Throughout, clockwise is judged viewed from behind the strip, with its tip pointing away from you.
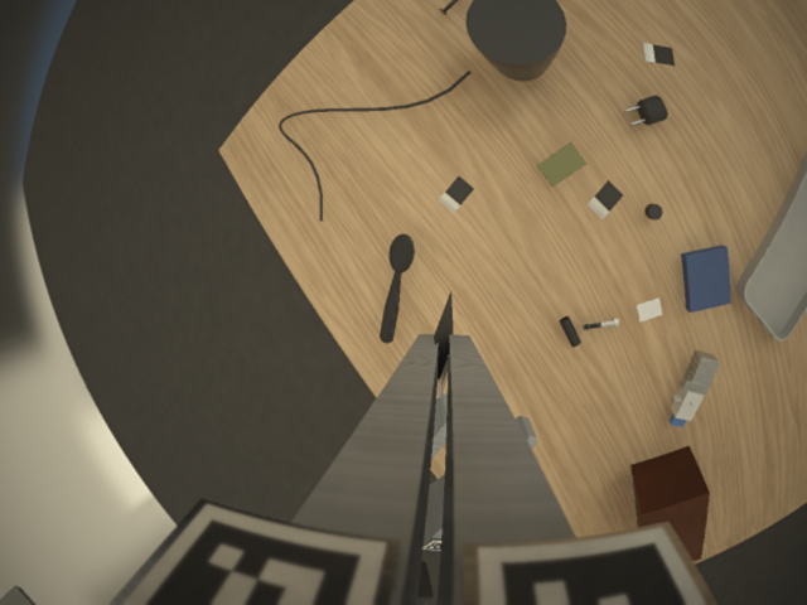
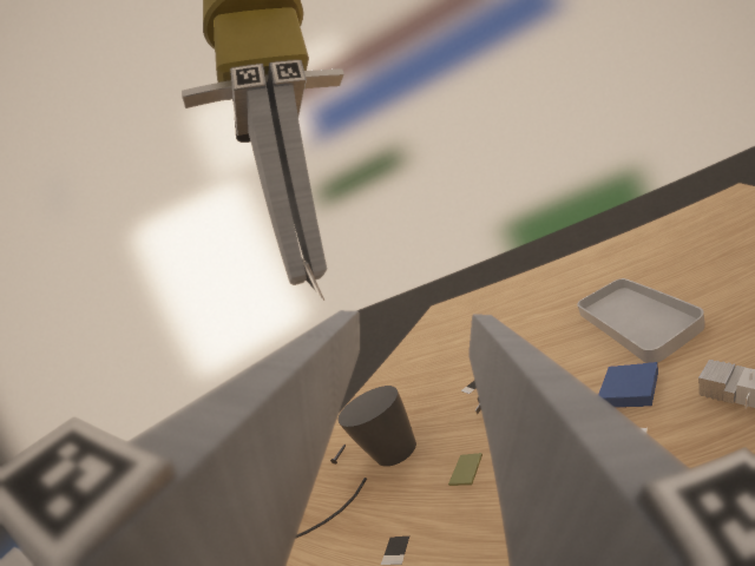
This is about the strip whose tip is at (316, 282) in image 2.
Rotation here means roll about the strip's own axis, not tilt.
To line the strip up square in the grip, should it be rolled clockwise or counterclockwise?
Counterclockwise
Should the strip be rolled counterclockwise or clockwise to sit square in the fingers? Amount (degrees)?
13 degrees counterclockwise
